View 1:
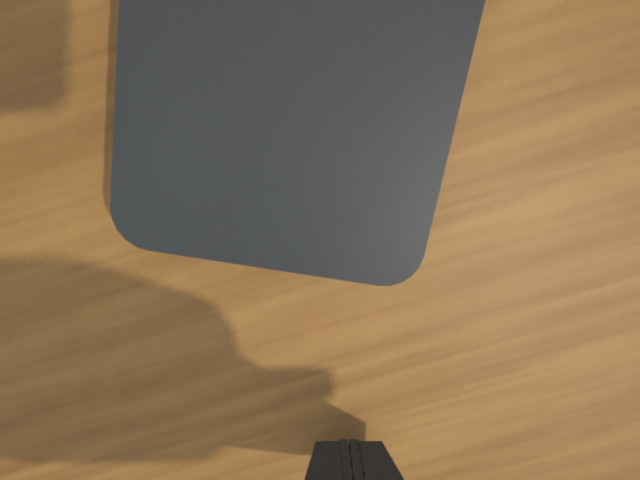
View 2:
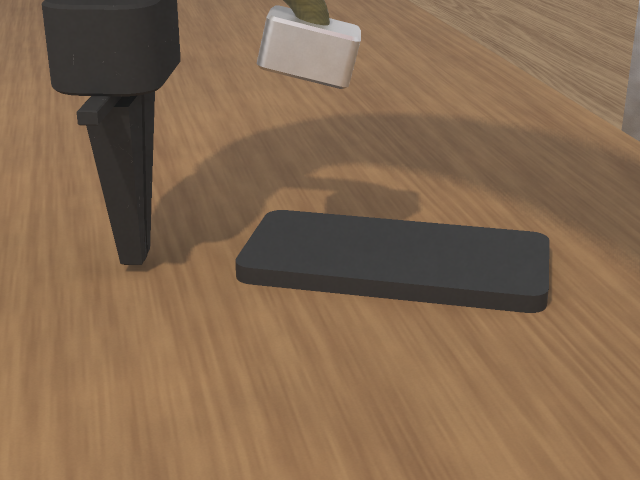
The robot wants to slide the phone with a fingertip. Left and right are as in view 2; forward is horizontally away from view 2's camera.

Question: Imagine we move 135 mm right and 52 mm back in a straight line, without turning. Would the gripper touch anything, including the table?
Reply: Yes.
